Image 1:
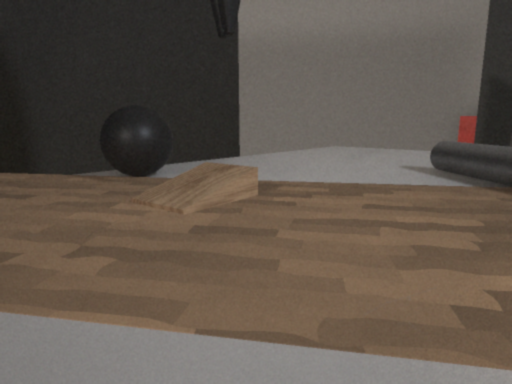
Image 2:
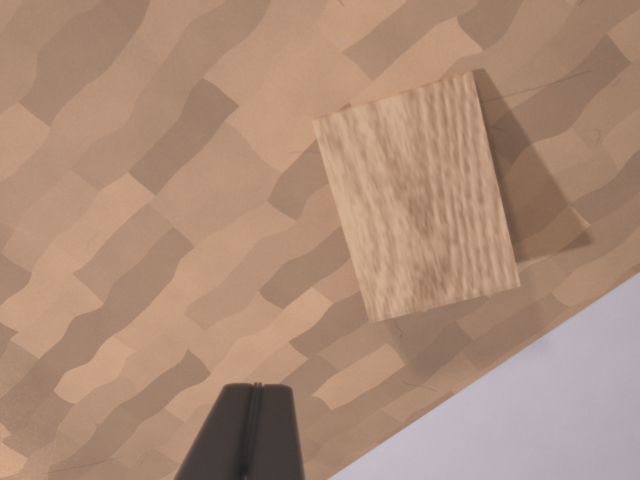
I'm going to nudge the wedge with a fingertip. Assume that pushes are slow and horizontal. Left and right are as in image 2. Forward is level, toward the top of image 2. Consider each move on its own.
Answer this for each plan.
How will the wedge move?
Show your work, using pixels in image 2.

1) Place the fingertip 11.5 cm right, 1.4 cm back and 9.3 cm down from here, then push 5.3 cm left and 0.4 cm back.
Center of mass: (421, 222)
Path: (602, 240) to (456, 250)
Looking along the push, its line passes 1.0 cm left of the center of mass.
Pushing on the left turns it clockwise.
Answer: It slides, and turns clockwise by about 15° (seen from above).

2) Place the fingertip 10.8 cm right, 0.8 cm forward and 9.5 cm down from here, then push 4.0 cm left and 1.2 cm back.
Center of mass: (421, 222)
Path: (594, 183) to (477, 214)
The line of the push goes through the center of mass.
That leaves almost no lever to turn it.
Answer: It slides along with almost no turn.
